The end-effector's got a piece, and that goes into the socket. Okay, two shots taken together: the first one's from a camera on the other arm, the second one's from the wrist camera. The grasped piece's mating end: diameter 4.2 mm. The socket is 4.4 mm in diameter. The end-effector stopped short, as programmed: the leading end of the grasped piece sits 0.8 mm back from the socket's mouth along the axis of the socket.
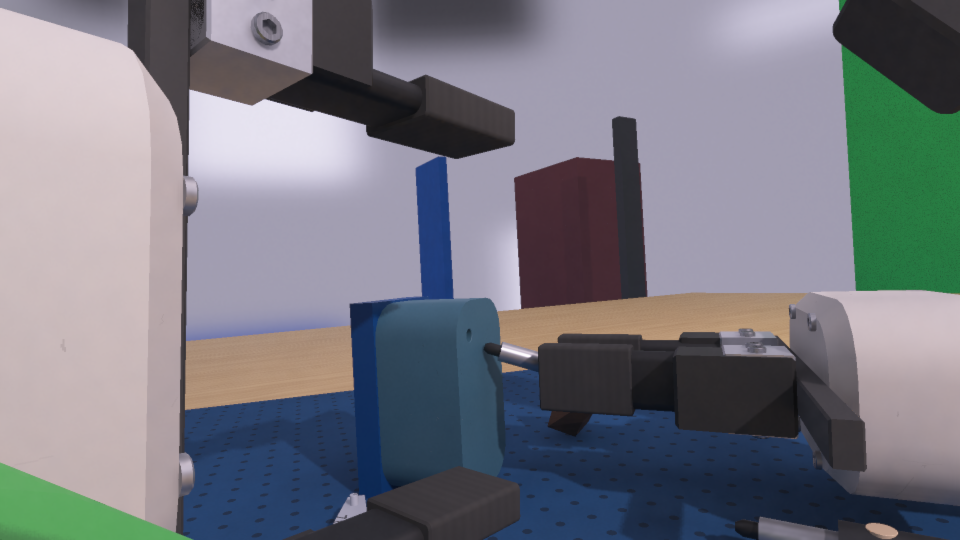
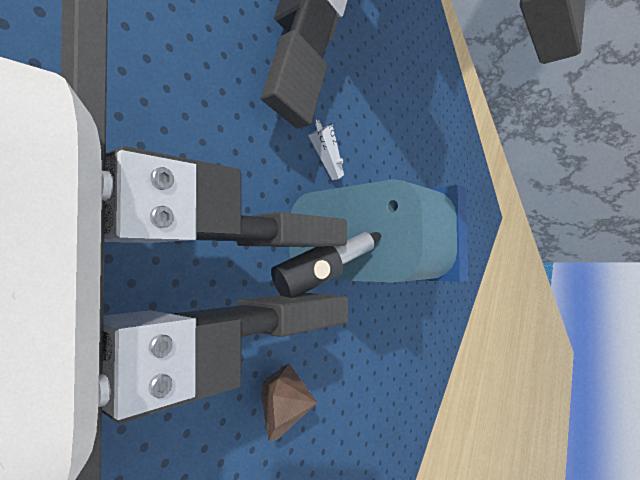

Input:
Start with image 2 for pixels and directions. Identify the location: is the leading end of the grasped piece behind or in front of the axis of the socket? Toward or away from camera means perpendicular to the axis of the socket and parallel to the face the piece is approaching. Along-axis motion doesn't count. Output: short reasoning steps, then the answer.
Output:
Image 2: tip at [379, 235], socket at [392, 206]
Image 1: tip at [484, 346], socket at [469, 335]
Let g be the gap along the axis, d the offset away from image 2's camera, and s the offset downward in image 2
s ≈ 11.3 mm
In image 2 it looks 2.5 mm out along the axis: 0.52 g + 0.85 d - 0.06 s = 2.5
In image 1 it looks 5.3 mm out along the axis: 0.91 g - 0.03 d + 0.42 s = 5.3
Solving: g = 0.7 mm, d = 3.3 mm
So: behind
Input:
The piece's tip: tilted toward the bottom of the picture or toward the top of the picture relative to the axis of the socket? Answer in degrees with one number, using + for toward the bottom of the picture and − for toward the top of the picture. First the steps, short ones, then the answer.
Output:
Tip at [379, 235]
30 mm back along its center line: [313, 267]
If it were straight, that would be at [327, 231]
The difference has a component of 40.4 px toward the bottom of the picture
At about 3.05 px/mm, that's 40.4 / 3.05 = 13.2 mm
Its tail end leans asin(13.2 / 30) = 26° that way, so its tip points toward the top of the picture
So: -26
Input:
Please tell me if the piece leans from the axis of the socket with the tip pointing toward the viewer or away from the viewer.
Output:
toward
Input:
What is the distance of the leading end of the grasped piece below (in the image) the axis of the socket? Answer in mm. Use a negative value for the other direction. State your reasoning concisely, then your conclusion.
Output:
Tip at [379, 235], socket at [392, 206]
Gap along the axis ≈ 0.8 mm
Pushed straight in, it lands at [380, 235]
Its miss has a component of 30.4 px toward the bottom of the picture
Scale that way ≈ 2.7 px/mm
Offset = 30.4 / 2.7 = 11.3 mm
So: 11.3
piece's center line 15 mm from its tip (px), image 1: [525, 358]
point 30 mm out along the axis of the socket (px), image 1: [556, 335]
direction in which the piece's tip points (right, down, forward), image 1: [-0.96, -0.27, -0.01]
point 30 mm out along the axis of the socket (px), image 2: [342, 196]
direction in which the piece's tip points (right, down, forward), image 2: [0.81, -0.37, 0.46]
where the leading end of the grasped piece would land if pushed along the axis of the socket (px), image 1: [482, 346]
